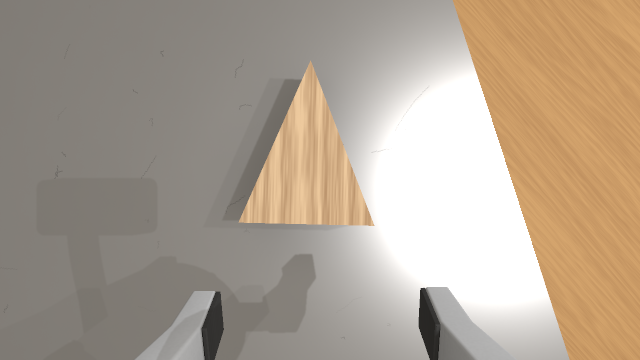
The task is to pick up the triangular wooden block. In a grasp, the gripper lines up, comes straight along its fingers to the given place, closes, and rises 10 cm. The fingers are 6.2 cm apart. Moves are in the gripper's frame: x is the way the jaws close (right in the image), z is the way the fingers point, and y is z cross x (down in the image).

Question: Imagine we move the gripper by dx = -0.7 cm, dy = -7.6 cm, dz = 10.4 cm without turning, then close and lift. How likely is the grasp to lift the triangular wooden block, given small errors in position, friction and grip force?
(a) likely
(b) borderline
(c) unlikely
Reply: c
